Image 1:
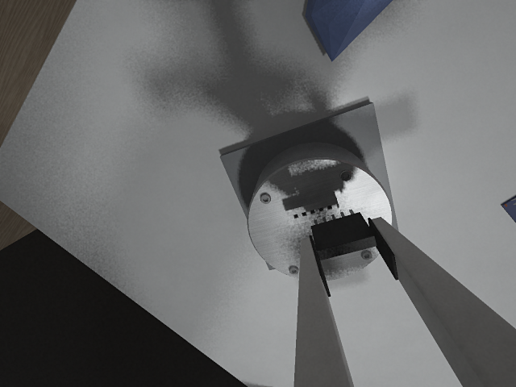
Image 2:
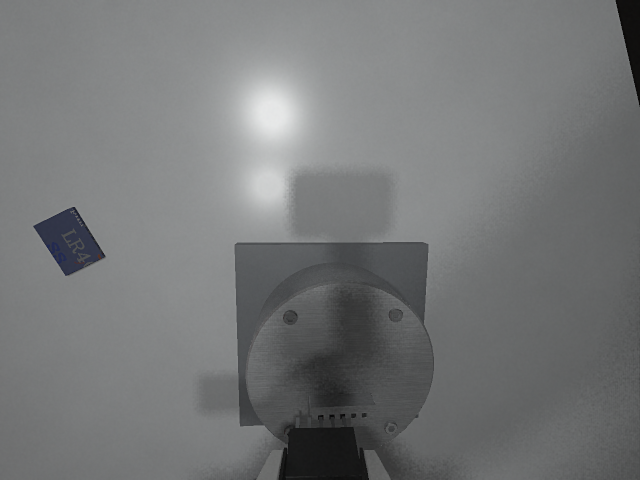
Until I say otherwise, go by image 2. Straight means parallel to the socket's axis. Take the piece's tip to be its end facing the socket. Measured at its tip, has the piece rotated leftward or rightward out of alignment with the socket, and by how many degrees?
Rightward, 3°
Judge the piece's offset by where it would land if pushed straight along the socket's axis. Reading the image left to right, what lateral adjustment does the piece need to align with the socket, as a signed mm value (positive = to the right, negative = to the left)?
+9.9 mm
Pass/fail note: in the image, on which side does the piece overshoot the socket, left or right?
Left
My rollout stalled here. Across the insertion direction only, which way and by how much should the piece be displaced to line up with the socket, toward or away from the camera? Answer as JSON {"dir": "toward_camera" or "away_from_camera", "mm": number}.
{"dir": "away_from_camera", "mm": 4.9}
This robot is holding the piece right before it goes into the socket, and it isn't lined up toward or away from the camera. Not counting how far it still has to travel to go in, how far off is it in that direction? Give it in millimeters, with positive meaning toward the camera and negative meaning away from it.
+4.9 mm
